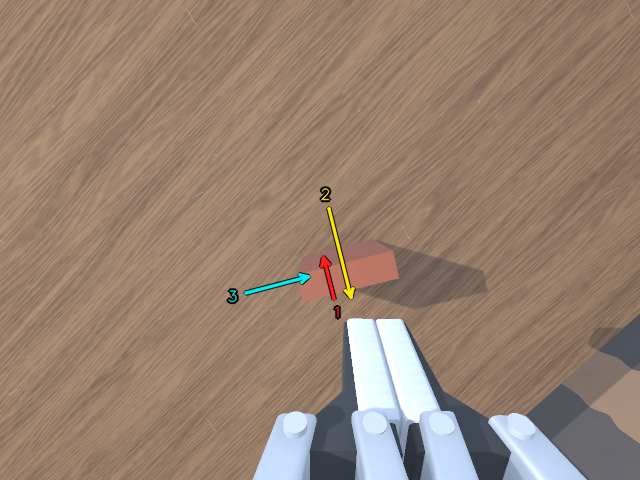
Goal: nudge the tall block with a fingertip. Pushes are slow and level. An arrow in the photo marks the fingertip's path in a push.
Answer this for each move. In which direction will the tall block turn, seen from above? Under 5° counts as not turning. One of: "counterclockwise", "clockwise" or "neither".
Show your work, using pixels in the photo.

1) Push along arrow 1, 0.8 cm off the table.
Center of mass: (343, 265)
Path: (334, 299) to (323, 257)
Looking along the push, its line passes 1.3 cm left of the center of mass.
Pushing on the left turns it clockwise.
Answer: clockwise
